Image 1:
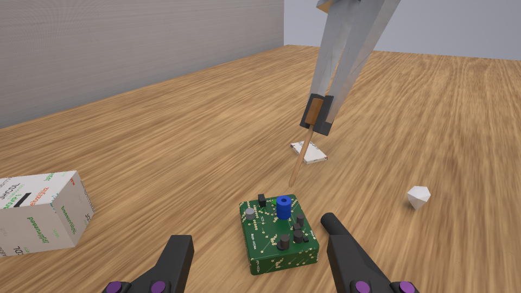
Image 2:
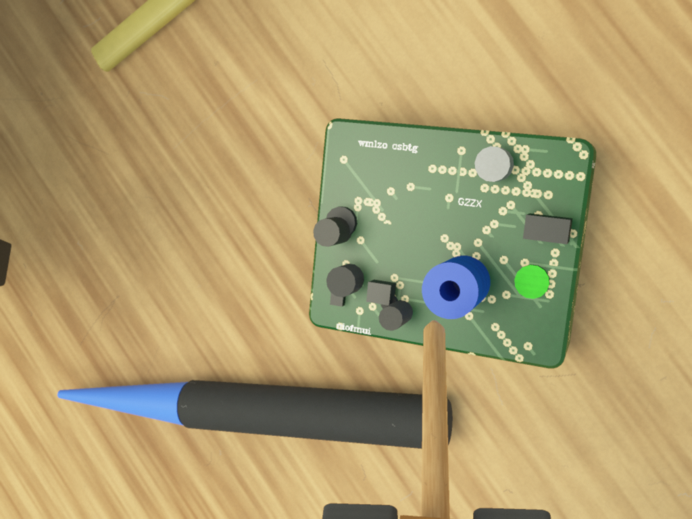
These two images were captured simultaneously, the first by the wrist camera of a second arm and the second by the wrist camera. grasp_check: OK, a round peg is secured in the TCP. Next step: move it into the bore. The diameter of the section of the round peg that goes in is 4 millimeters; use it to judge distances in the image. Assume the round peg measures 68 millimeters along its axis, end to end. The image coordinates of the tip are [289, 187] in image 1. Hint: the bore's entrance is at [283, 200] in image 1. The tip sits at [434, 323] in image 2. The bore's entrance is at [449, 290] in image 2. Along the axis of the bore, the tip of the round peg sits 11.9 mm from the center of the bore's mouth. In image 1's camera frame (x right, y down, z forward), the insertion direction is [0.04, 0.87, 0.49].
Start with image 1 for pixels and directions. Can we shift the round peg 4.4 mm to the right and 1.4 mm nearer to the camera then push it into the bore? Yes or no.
No. That move goes the wrong way. Swing the round peg's tail end 19° to the left and 23° nearer to the camera, pivoting on its tip. Shift the round peg 4.4 mm to the left and 1.4 mm nearer to the camera. Then guide it straight in.
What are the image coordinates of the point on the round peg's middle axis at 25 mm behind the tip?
[301, 156]
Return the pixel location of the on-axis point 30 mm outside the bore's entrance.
[284, 167]
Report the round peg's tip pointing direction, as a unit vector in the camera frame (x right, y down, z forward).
[-0.33, 0.93, 0.14]
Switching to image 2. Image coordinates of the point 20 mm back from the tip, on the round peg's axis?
[434, 395]
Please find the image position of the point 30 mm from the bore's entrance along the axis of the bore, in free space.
[411, 316]
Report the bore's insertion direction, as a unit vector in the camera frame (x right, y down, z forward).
[0.34, -0.11, 0.93]
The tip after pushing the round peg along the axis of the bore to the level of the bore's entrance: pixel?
[447, 313]
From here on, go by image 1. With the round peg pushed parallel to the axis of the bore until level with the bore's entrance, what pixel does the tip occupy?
[289, 199]
